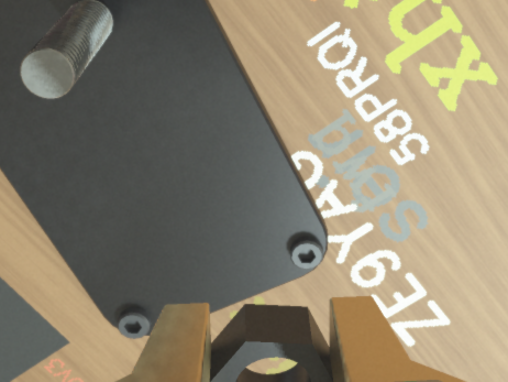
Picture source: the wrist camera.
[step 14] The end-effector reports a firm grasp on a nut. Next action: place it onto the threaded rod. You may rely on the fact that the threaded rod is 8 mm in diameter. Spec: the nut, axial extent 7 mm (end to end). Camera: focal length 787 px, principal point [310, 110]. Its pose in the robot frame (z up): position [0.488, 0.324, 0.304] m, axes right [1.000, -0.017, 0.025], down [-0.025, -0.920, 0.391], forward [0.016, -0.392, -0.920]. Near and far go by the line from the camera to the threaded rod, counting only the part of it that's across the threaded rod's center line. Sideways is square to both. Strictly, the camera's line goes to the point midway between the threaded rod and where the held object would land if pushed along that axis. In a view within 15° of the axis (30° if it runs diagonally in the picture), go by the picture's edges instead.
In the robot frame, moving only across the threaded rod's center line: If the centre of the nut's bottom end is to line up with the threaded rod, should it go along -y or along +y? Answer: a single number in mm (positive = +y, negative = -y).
+24.9
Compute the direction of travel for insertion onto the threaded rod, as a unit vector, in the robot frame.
[0.00, 0.00, -1.00]
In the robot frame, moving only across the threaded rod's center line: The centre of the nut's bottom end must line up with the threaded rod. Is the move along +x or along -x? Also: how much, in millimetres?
-x, 31.6 mm
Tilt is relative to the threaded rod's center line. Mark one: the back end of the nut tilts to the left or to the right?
right
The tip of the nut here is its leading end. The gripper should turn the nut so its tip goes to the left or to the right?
So the tip goes to the right.
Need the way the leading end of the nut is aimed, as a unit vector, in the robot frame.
[-0.06, 0.03, -1.00]
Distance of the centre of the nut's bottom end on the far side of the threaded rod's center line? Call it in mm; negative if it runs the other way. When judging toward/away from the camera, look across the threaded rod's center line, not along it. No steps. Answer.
+11.7
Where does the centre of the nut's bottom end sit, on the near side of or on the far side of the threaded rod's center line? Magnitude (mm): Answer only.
far side, 11.7 mm
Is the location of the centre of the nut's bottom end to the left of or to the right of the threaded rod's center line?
right
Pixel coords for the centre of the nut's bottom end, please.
[270, 346]
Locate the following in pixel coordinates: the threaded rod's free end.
[46, 74]
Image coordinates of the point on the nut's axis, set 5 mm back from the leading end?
[272, 376]
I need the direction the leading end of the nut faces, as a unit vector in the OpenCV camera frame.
[-0.09, -0.41, 0.91]
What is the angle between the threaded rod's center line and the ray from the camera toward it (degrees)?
26.3°
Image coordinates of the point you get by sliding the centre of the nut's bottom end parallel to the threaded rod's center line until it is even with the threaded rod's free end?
[274, 219]
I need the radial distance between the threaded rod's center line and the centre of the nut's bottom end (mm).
40.3 mm
